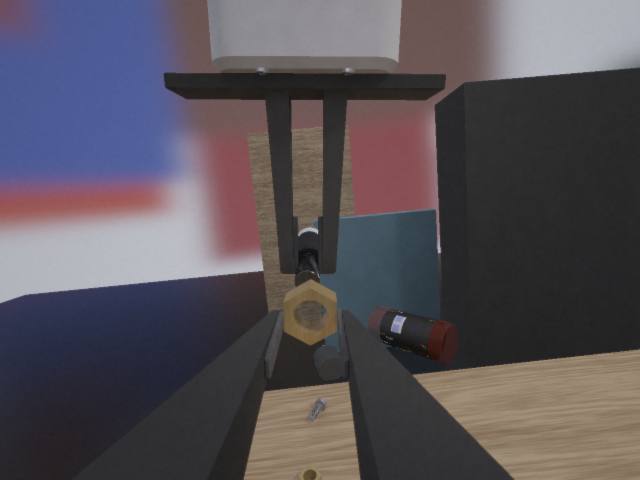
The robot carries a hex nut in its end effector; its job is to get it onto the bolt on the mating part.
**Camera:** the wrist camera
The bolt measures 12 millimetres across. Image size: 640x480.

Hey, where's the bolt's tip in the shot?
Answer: (307, 282)
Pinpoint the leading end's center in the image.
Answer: (311, 305)
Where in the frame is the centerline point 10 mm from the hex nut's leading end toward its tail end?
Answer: (310, 317)
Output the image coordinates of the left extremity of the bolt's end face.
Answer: (294, 281)
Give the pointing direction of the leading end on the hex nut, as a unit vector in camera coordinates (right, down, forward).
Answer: [0.00, -0.18, 0.98]
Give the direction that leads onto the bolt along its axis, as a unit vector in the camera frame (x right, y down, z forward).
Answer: [-0.01, -0.29, 0.96]
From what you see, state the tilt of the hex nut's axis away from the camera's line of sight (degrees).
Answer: 23°
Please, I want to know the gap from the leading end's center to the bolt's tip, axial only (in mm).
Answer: 19.9 mm
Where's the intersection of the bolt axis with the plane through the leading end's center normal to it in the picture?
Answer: (305, 304)
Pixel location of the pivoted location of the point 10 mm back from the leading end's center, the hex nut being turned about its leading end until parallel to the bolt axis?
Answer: (310, 319)
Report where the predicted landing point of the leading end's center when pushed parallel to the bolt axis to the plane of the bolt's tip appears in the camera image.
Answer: (311, 284)
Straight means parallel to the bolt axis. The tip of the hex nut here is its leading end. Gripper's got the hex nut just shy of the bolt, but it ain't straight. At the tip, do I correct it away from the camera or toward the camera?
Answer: Toward
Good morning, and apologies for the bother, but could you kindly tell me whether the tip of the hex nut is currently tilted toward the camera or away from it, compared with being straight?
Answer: Away
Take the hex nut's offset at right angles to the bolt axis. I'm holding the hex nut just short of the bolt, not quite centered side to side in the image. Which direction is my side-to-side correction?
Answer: Leftward.
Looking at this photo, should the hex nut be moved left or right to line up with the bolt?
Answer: It should be moved left.
